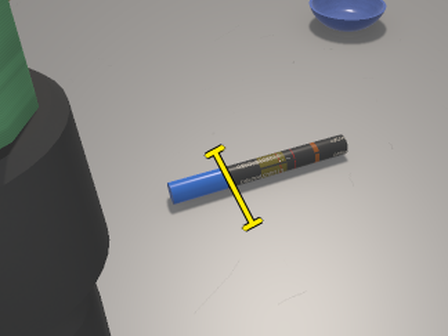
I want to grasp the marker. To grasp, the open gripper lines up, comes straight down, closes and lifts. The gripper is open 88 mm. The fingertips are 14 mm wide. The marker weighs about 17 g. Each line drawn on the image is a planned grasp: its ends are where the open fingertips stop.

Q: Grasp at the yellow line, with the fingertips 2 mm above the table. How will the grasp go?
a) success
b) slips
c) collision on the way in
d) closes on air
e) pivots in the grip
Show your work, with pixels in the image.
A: Open fingertips: [214, 151] and [252, 224]
Way in: clear.
The fingers overlap it by 14 mm from their tips.
Width at the pads: 16 mm
Once gripped, the pads press on it head-on.
Weight: about 17 g
Center of mass: [261, 167], 27 mm horizontally from the middle of where it's gripped
The pads can hold that.
Answer: a
